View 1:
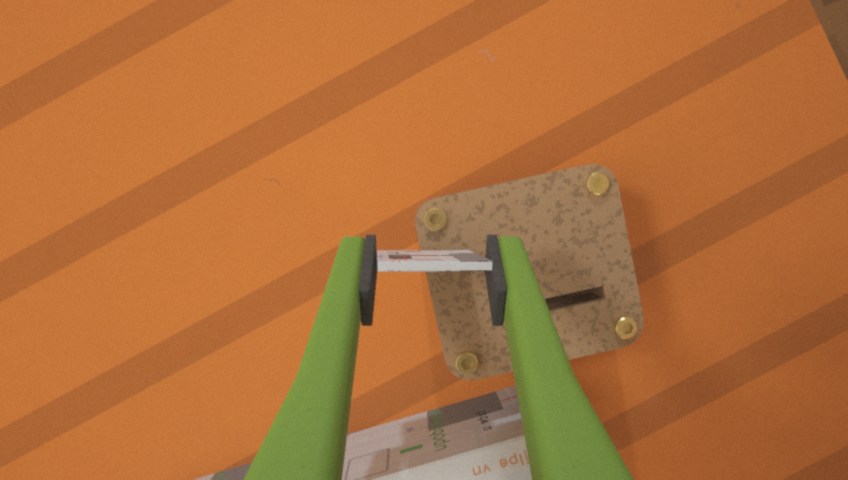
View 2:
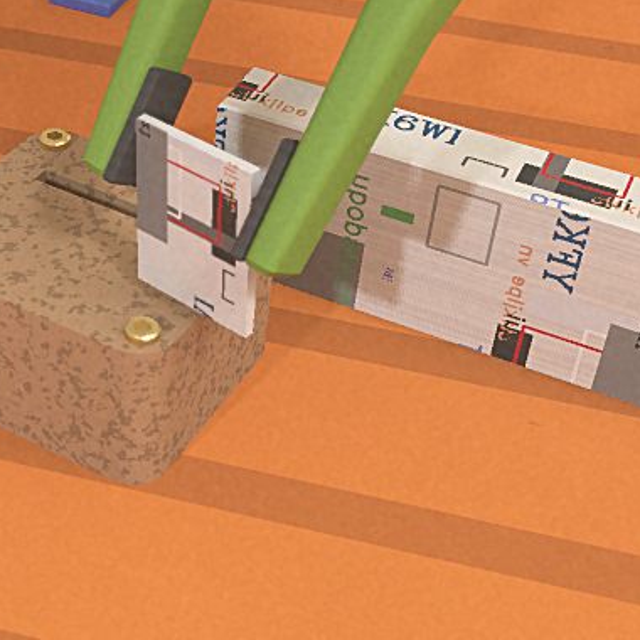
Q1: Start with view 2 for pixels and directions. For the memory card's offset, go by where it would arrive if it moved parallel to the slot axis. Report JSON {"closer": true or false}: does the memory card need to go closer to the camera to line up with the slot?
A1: {"closer": false}

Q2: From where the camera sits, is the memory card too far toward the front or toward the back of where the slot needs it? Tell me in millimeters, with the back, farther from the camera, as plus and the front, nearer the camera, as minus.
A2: -34 mm

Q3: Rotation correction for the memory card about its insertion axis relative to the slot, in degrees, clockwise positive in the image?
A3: -12

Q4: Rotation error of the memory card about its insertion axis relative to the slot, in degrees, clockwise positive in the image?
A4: +12

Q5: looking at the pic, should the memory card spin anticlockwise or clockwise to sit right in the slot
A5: anticlockwise

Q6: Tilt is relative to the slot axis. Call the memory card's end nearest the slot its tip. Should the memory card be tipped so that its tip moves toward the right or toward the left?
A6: Its tip should move toward the left.

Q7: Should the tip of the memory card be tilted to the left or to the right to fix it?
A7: The tip should be tilted to the left.

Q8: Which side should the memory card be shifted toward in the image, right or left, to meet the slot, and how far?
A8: Left, 18 mm

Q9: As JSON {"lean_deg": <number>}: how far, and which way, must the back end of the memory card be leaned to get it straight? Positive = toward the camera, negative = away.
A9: {"lean_deg": 2}

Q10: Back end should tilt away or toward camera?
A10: toward

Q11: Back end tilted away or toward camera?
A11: away
